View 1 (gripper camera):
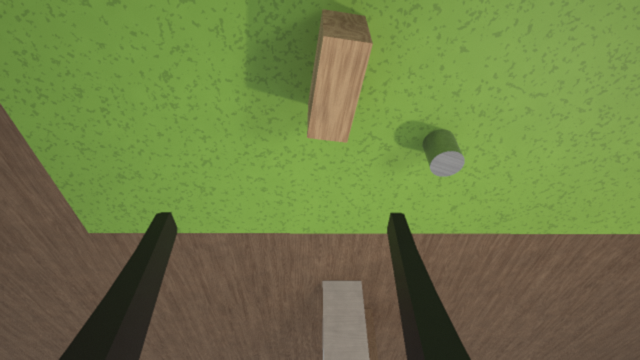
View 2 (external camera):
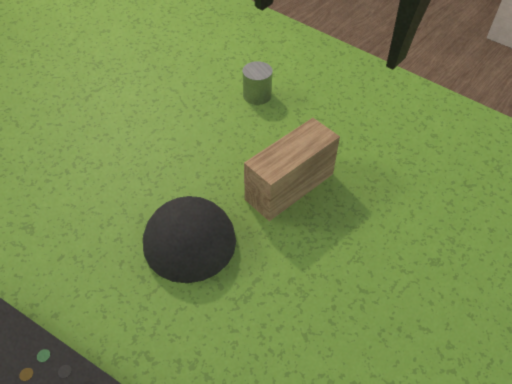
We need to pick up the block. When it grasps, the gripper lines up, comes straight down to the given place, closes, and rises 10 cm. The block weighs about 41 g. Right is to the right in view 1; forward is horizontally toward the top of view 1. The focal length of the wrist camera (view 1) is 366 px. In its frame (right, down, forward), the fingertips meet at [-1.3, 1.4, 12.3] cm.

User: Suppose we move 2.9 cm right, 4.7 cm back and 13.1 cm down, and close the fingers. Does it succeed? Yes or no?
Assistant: Yes

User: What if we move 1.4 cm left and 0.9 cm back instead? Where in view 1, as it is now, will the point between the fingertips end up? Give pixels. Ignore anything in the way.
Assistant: [244, 237]

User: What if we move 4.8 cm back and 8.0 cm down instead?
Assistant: [296, 168]

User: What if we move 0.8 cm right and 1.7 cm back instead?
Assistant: [307, 249]

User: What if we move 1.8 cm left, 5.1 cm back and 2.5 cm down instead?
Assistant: [255, 249]

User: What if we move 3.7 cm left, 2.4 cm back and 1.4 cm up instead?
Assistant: [181, 294]

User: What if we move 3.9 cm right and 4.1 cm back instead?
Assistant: [382, 283]

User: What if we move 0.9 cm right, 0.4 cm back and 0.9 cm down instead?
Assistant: [308, 207]

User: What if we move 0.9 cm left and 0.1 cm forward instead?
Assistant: [255, 218]
